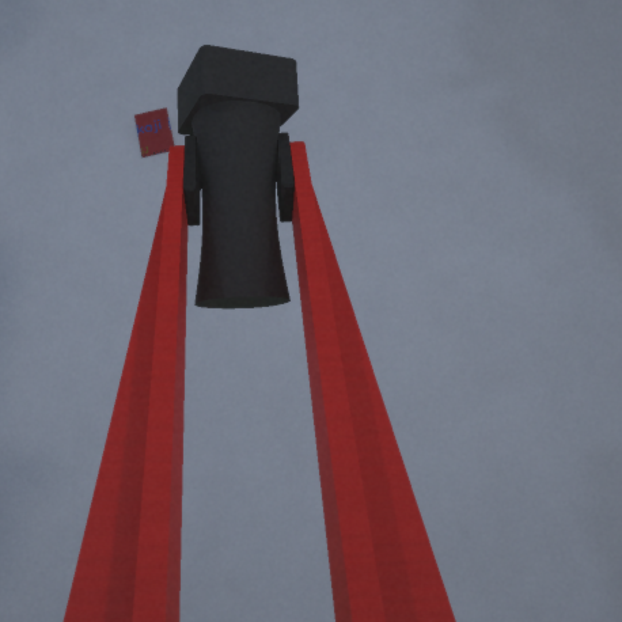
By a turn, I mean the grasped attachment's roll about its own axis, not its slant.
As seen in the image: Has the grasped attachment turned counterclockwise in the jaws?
no

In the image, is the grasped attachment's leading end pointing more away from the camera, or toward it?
away

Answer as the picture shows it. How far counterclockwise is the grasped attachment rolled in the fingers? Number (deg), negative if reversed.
-19.6
